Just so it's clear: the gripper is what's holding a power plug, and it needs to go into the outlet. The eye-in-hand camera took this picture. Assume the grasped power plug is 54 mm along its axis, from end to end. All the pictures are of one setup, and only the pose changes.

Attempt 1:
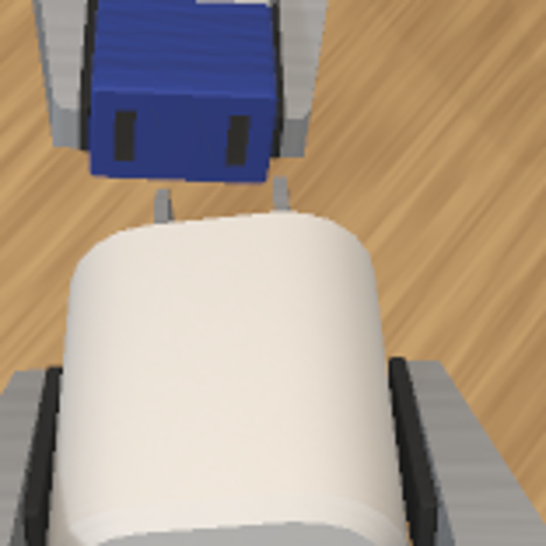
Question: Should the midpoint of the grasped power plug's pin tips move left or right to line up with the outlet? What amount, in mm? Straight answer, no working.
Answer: 5 mm left

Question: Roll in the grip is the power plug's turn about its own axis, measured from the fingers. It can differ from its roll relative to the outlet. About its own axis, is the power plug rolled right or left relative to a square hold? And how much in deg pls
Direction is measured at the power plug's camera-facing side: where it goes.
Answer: 5.6 degrees left

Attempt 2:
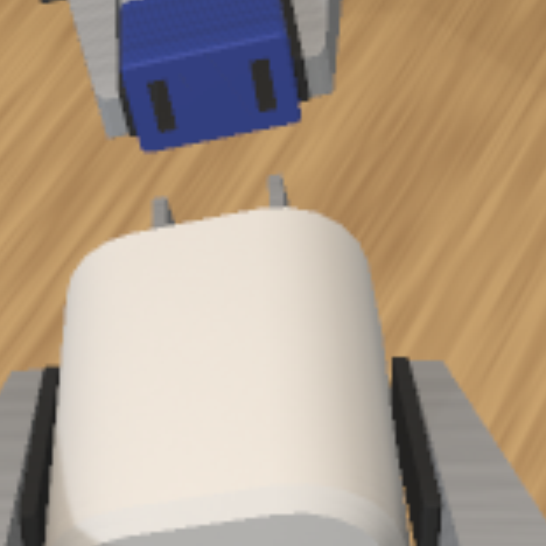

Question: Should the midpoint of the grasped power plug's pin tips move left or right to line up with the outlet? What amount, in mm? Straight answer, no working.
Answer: 0 mm

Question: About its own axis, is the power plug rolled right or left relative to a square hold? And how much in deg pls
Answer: 11.6 degrees left

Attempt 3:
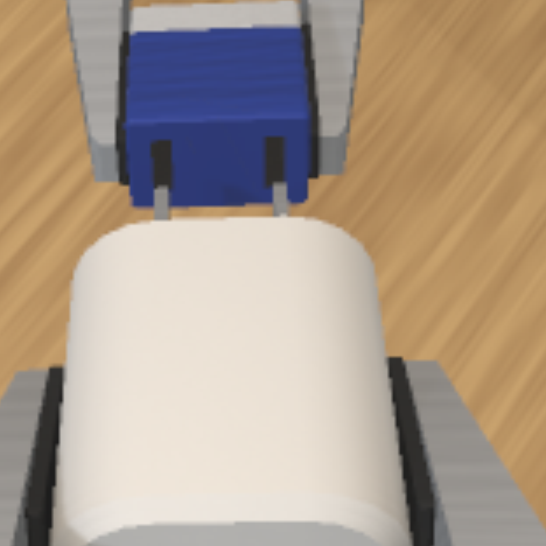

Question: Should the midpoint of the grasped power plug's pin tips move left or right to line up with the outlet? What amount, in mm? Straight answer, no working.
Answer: 0 mm

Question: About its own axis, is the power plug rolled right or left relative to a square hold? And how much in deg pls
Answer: 0.0 degrees

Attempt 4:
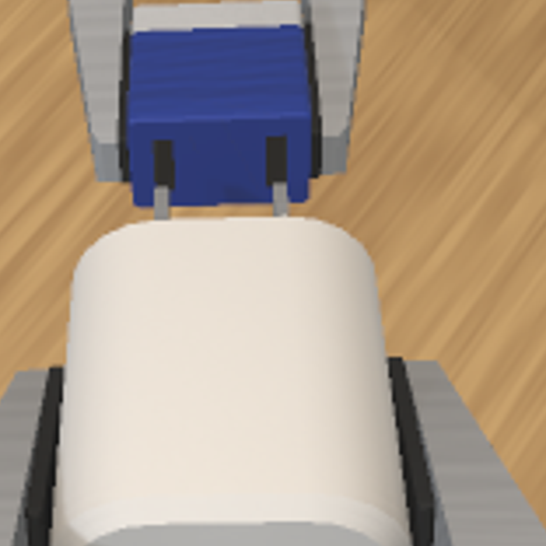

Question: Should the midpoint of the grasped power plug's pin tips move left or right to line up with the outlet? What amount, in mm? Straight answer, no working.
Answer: 0 mm

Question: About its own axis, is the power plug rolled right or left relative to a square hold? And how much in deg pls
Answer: 0.0 degrees
